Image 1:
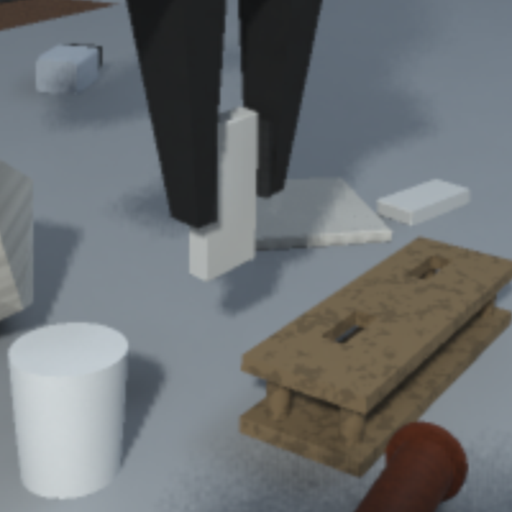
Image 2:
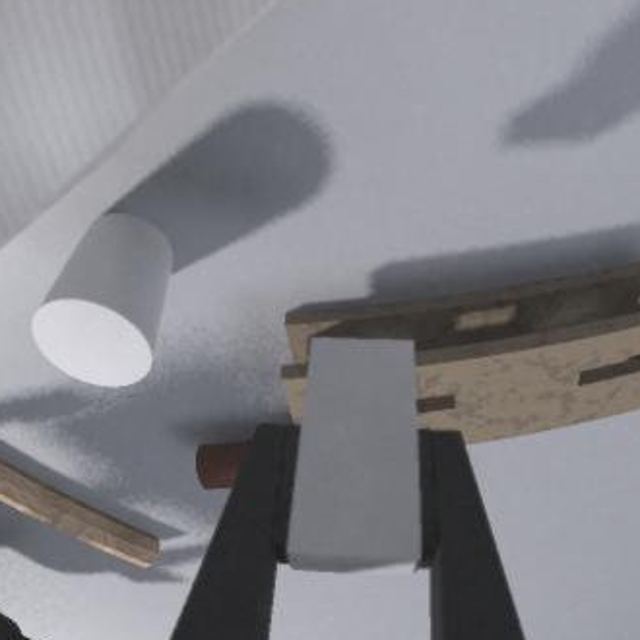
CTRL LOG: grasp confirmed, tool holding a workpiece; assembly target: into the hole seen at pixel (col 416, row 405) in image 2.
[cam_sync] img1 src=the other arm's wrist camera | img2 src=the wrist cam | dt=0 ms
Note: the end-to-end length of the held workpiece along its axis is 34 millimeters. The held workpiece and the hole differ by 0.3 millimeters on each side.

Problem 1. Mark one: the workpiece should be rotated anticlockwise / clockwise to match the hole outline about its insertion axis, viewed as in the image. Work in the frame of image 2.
anticlockwise
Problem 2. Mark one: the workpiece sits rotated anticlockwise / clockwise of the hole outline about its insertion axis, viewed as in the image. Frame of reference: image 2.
clockwise
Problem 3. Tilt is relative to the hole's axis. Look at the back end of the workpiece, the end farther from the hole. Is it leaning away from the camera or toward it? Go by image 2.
Away
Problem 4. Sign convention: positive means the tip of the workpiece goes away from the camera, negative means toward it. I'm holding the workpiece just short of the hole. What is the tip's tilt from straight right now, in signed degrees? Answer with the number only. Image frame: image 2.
-2
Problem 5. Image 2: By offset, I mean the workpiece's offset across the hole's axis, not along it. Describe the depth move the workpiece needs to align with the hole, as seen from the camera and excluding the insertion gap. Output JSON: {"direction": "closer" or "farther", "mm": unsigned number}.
{"direction": "farther", "mm": 27}
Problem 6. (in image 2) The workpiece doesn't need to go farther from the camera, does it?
Yes, it does.
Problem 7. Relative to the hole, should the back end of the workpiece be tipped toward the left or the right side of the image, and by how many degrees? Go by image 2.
Toward the right side, 5 degrees
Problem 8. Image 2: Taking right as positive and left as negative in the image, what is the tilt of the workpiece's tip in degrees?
5°
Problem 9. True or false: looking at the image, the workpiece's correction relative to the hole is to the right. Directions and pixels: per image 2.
True
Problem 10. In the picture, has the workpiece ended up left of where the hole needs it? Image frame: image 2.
Yes
